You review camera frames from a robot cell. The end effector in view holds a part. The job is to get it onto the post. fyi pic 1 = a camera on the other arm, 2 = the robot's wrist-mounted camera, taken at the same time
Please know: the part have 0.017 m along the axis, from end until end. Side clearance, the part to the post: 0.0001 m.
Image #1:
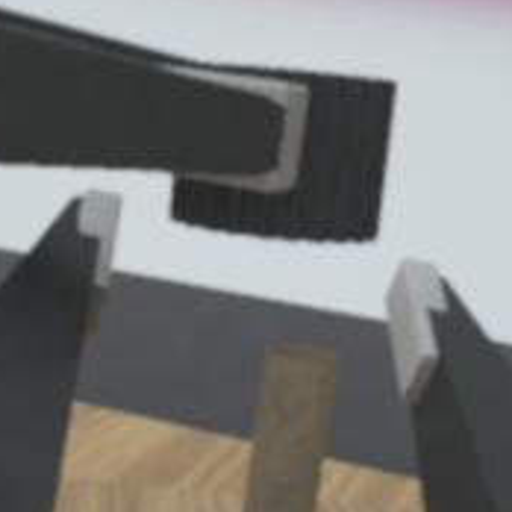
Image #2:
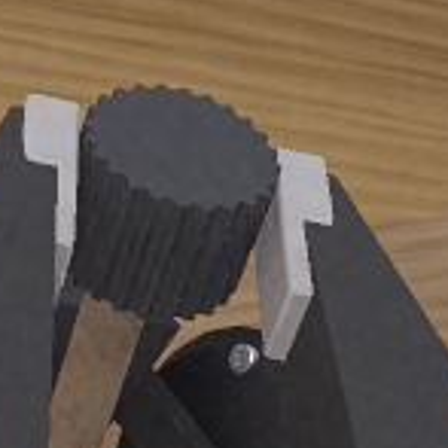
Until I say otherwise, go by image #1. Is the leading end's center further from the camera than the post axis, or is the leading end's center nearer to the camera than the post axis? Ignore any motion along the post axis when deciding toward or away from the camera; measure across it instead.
Further
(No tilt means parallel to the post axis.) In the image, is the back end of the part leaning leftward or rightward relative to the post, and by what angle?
Leftward, 2°
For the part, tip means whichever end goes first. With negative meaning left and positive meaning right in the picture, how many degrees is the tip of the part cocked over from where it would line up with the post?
2°
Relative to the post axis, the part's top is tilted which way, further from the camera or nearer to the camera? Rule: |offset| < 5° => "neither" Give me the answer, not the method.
neither
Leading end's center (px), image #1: (272, 227)
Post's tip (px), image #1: (303, 351)
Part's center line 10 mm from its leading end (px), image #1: (282, 136)
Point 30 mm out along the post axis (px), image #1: (344, 80)
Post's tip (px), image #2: (114, 308)
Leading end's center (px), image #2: (145, 255)
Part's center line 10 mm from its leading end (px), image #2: (167, 191)
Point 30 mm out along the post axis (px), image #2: (177, 115)
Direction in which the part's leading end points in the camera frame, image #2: [-0.23, 0.75, 0.62]
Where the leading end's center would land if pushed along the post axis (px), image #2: (118, 336)
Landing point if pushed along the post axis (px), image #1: (256, 342)
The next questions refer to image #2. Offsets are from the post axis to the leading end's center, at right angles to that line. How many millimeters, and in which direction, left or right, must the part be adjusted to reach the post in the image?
1.6 mm, left
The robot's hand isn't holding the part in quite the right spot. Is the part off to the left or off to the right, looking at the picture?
It's off to the right.
